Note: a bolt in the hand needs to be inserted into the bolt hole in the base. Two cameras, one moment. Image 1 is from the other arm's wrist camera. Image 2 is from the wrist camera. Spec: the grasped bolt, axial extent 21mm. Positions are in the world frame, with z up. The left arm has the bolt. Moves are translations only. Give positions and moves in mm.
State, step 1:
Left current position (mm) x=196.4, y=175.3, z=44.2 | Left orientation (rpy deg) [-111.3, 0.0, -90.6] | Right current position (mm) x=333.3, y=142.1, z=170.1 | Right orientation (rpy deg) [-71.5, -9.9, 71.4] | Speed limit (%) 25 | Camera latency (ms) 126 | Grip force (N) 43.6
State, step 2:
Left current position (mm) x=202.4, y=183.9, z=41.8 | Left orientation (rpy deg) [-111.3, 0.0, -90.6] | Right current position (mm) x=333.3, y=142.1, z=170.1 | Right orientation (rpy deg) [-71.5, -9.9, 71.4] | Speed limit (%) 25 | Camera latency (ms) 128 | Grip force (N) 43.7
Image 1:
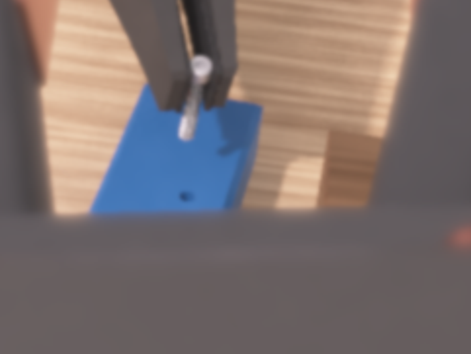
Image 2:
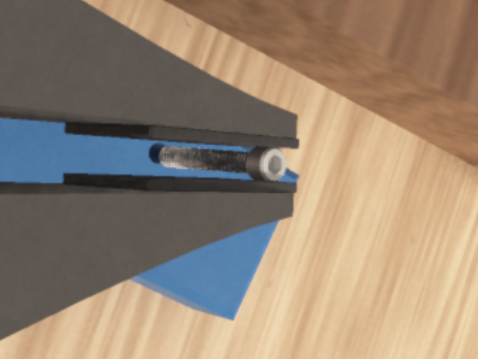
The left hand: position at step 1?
x=196.4, y=175.3, z=44.2
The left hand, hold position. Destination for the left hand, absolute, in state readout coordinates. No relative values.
x=202.4, y=183.9, z=41.8
